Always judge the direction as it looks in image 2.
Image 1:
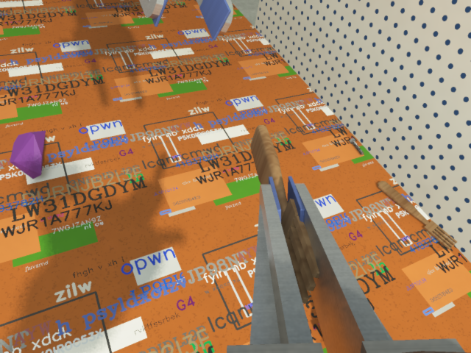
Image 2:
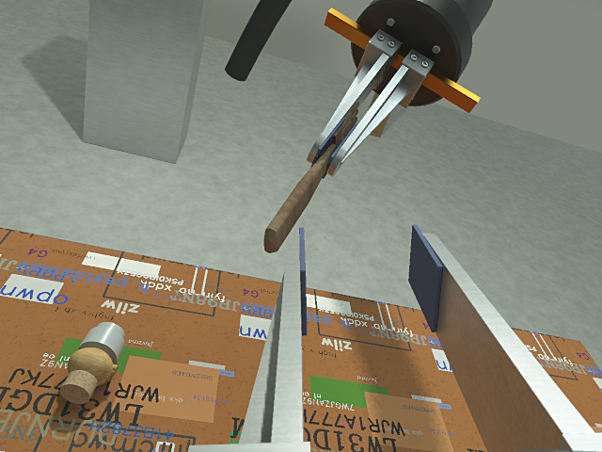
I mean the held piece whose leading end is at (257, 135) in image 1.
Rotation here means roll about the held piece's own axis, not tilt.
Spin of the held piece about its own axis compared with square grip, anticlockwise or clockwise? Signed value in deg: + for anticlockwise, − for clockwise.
16.9
